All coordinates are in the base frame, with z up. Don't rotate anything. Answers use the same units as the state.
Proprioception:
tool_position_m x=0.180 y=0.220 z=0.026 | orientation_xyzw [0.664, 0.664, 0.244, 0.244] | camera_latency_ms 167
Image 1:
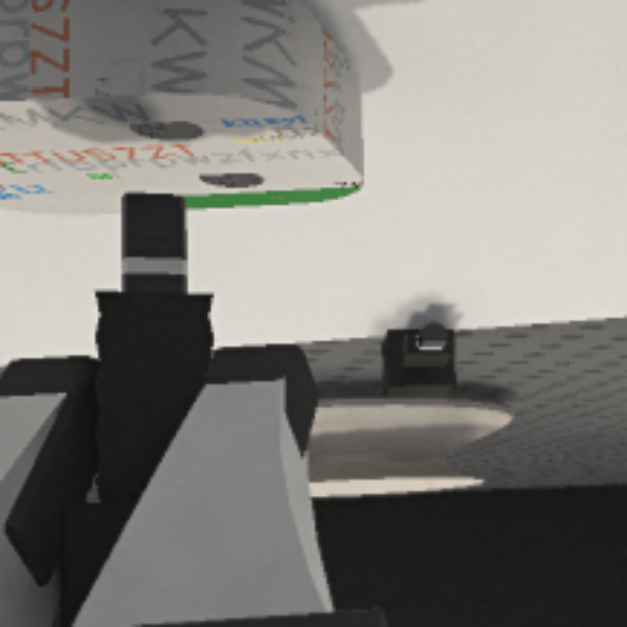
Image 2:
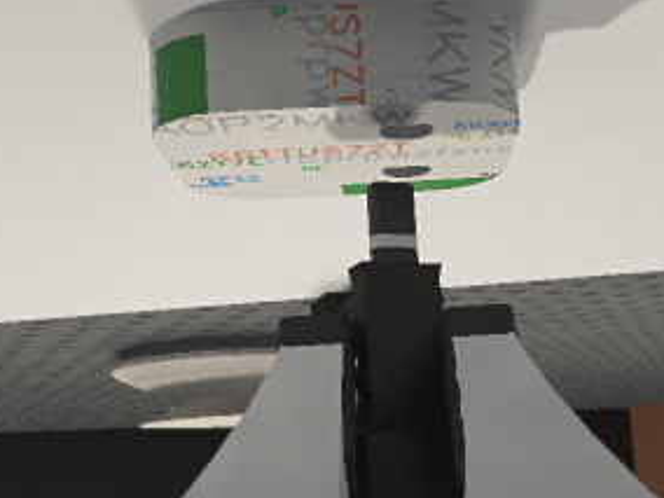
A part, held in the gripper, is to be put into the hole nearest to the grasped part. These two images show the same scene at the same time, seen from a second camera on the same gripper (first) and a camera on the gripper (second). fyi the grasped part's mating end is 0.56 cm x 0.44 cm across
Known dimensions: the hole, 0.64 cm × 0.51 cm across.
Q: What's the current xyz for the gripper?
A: x=0.180 y=0.220 z=0.026
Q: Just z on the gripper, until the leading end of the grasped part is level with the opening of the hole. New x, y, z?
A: x=0.180 y=0.220 z=0.020
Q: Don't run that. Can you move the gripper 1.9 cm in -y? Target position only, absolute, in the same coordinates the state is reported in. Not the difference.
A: x=0.180 y=0.201 z=0.026
